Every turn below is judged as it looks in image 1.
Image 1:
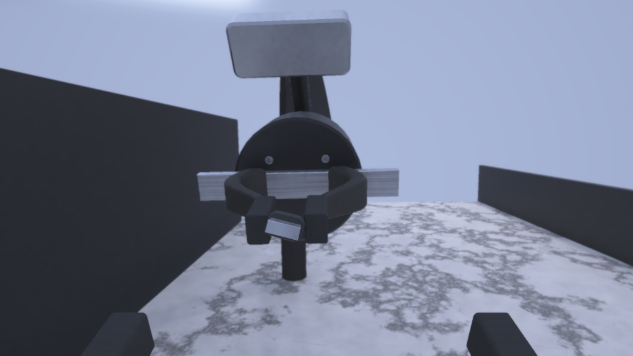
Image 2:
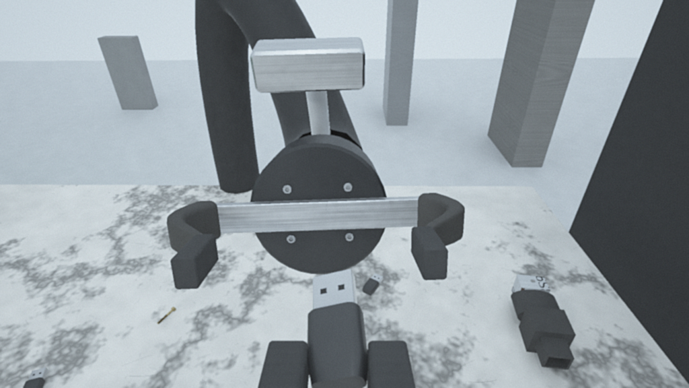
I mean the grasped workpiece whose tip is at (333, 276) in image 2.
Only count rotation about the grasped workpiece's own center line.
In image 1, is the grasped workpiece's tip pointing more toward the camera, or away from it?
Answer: toward
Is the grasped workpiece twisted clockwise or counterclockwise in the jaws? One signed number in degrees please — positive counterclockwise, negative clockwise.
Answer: -16
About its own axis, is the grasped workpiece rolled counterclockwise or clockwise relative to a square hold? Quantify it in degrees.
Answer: 16° clockwise
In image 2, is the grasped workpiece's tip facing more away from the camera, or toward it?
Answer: away
